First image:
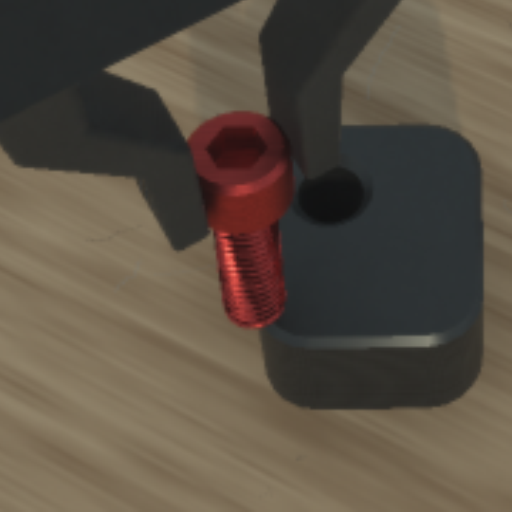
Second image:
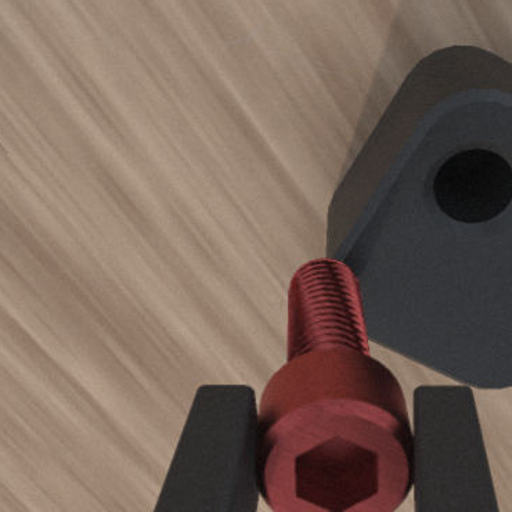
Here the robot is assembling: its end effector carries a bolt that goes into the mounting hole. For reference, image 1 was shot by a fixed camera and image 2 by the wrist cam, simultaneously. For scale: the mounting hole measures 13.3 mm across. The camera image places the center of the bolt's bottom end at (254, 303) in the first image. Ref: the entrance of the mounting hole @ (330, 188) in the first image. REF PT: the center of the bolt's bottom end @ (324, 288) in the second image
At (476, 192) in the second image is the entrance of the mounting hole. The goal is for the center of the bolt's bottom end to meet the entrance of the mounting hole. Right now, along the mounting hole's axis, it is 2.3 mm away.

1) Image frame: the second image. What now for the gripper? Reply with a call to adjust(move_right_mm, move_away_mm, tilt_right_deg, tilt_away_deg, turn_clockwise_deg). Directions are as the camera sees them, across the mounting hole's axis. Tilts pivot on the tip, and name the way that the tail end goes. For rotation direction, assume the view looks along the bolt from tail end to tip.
adjust(26.4, -13.1, -4, 4, 0)
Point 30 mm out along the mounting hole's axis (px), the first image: (321, 102)
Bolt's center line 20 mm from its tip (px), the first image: (247, 239)
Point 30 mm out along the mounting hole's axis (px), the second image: (510, 292)
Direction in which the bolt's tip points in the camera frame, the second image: [-0.06, -0.33, 0.94]
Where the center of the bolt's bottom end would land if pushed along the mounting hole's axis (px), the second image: (324, 281)
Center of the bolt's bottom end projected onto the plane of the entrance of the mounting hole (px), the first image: (255, 309)
